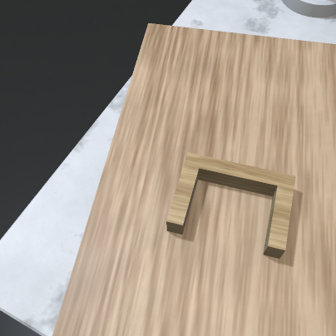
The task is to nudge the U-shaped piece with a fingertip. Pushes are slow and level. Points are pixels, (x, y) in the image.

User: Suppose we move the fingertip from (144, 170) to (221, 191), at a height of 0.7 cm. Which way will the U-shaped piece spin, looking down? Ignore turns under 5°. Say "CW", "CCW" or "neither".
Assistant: neither
